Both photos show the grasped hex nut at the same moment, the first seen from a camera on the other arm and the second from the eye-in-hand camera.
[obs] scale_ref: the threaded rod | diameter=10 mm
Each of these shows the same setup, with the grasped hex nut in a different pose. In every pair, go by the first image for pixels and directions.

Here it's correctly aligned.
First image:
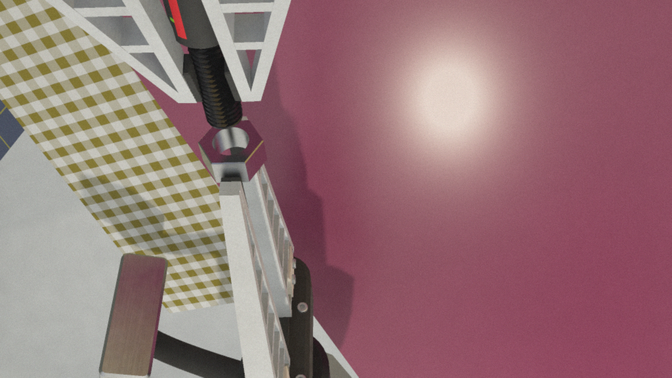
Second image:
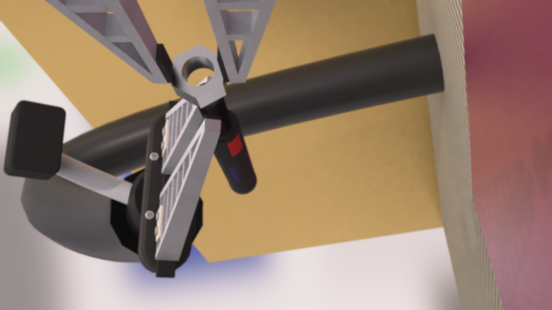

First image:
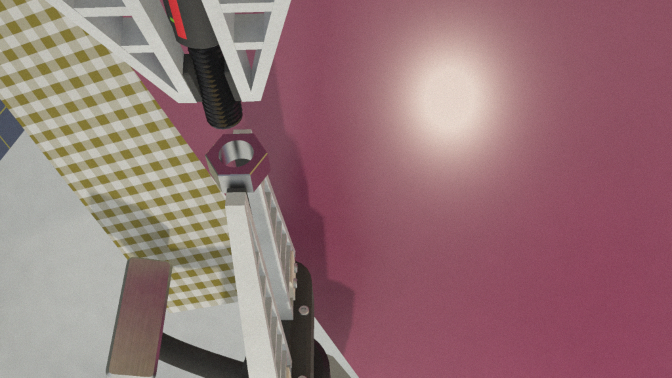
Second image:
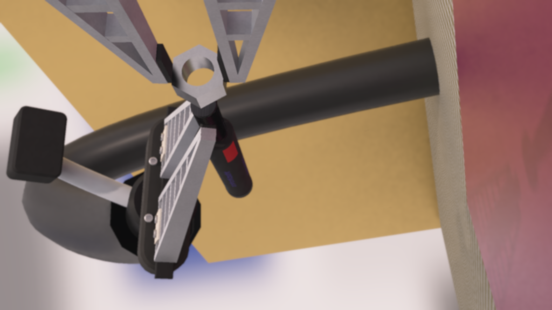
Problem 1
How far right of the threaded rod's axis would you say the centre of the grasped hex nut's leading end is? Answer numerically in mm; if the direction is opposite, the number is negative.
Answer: 1

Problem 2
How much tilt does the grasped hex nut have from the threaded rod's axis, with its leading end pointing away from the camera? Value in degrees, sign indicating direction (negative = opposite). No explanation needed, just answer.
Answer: 0.0

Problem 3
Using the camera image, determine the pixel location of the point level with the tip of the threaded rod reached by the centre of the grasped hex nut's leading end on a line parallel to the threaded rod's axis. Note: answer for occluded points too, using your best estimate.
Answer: (225, 108)

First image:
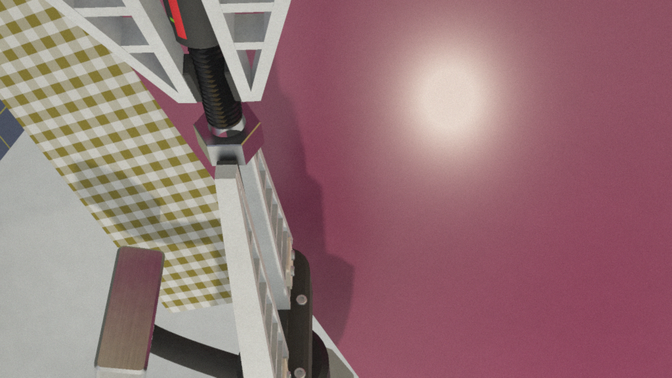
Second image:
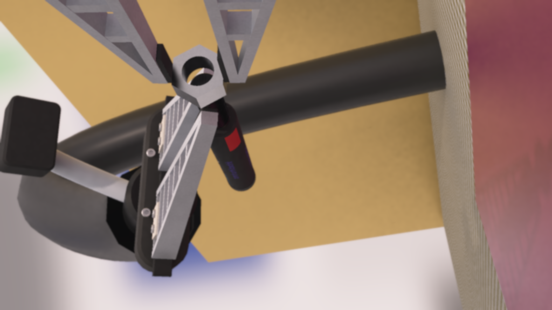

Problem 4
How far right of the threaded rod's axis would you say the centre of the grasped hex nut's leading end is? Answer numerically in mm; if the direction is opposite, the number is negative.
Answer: 0

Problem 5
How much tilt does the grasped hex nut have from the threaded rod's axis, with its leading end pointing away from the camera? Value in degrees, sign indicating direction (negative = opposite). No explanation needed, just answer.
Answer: 0.0

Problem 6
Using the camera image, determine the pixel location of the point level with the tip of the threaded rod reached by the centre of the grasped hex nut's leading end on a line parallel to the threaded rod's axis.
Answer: (225, 116)

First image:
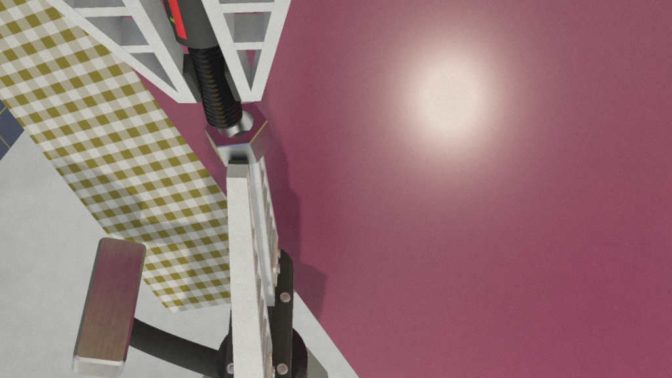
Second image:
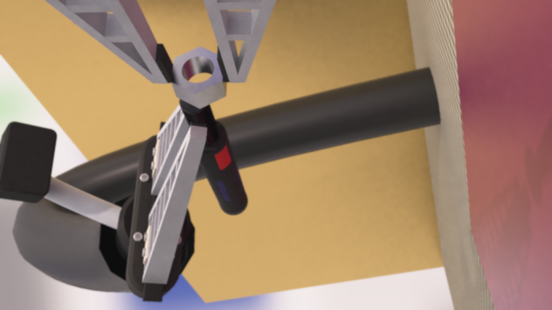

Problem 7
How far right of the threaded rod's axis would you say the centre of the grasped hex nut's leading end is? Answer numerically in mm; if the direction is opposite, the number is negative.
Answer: 2

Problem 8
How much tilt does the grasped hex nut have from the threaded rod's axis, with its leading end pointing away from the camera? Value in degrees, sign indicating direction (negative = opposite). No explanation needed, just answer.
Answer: 2.2

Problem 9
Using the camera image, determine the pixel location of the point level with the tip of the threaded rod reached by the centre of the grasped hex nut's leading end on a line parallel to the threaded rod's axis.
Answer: (231, 104)
